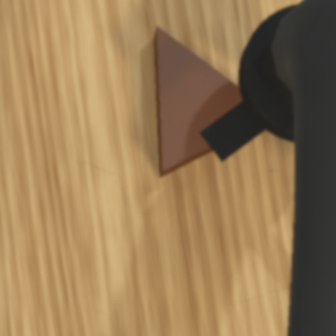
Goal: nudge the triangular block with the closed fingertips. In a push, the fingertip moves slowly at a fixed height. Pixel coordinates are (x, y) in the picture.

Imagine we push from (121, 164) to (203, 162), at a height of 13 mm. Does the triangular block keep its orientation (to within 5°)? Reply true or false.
false
